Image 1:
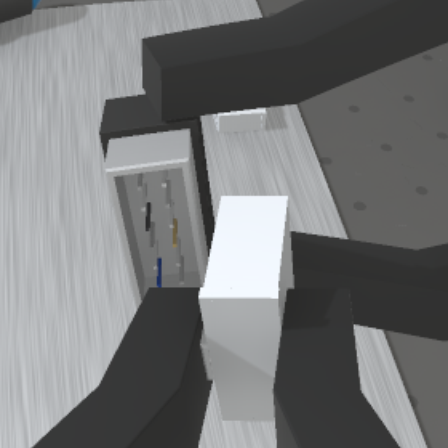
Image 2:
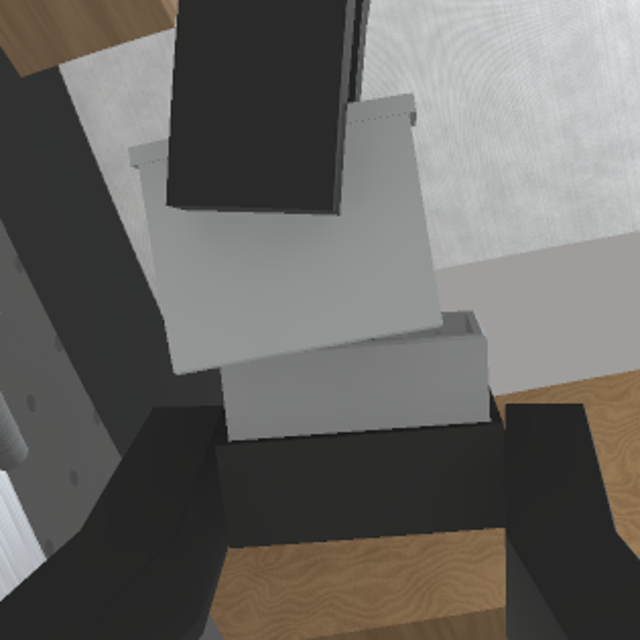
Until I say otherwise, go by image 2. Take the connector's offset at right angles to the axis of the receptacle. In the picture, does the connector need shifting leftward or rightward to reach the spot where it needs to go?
It needs shifting rightward.
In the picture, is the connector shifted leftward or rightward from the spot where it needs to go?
It's shifted leftward.
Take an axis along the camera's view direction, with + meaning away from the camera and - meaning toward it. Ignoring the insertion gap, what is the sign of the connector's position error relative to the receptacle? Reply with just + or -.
-
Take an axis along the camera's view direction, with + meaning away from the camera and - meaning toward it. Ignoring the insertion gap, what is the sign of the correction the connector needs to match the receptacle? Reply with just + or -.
+
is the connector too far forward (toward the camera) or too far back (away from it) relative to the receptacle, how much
too far forward, 16.7 mm
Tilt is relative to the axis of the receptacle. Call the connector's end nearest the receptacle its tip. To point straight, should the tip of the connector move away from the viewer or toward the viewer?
away
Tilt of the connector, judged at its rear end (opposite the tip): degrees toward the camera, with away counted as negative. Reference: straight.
-10°
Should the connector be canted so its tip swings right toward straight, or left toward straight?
Left
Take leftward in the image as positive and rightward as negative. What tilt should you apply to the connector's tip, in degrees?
5°
